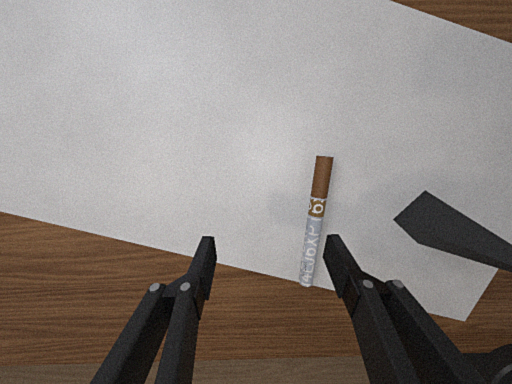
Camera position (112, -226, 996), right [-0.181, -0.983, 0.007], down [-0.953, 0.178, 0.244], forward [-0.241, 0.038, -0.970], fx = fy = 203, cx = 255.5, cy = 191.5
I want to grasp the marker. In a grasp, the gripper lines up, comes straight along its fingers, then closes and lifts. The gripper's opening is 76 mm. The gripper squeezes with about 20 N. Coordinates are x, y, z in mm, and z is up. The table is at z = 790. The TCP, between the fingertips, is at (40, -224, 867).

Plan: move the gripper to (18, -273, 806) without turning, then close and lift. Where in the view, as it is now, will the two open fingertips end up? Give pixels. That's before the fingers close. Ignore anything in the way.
(280, 227) and (355, 226)

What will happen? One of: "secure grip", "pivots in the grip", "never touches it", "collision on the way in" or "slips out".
slips out
